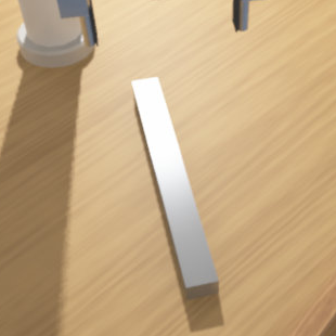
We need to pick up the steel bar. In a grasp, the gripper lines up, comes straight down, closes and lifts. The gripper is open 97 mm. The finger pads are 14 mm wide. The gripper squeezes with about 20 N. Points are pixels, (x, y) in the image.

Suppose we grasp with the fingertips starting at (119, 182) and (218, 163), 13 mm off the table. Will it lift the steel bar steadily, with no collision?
Yes.
